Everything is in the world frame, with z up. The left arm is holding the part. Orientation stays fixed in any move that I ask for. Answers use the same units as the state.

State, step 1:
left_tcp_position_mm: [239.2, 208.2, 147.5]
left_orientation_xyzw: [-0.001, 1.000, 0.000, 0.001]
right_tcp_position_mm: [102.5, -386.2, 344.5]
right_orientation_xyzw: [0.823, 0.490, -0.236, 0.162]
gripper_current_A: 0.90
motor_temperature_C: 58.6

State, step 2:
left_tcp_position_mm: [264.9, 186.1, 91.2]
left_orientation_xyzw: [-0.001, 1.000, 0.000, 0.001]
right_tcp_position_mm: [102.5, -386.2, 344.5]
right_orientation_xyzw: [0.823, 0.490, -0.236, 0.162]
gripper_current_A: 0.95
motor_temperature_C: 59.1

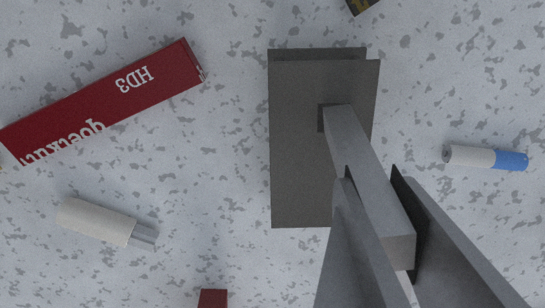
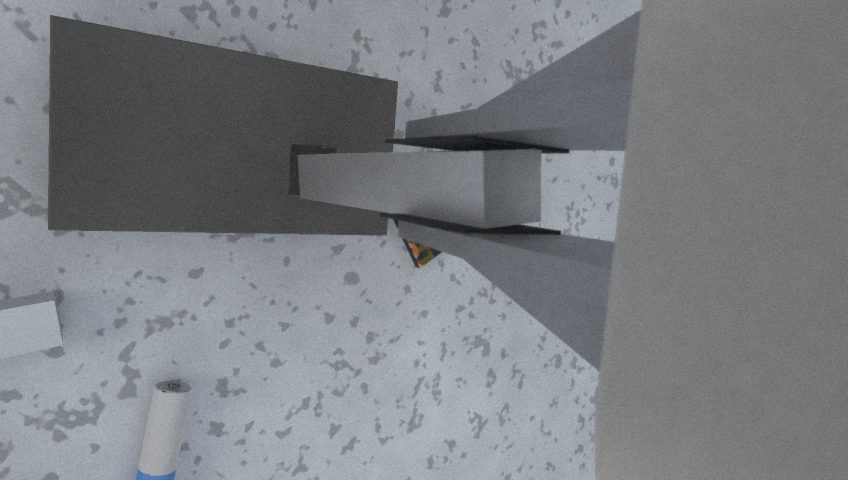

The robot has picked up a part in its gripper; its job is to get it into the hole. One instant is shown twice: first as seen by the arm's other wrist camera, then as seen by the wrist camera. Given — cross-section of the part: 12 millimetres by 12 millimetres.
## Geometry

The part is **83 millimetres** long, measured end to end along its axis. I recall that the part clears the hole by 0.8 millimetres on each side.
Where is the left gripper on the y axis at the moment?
186.1
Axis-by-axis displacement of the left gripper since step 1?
[25.7, -22.1, -56.3]
